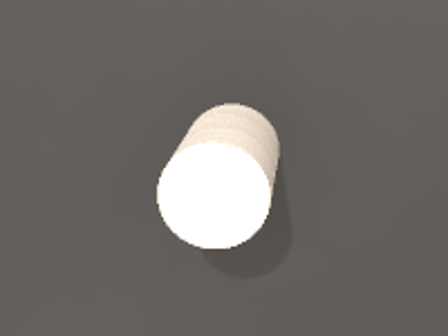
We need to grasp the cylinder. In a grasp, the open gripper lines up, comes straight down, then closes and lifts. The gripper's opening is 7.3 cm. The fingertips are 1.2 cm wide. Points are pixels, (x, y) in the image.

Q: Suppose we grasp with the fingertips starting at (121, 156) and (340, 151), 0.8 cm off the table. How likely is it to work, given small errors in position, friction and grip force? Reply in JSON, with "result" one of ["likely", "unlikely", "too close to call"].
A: {"result": "likely"}
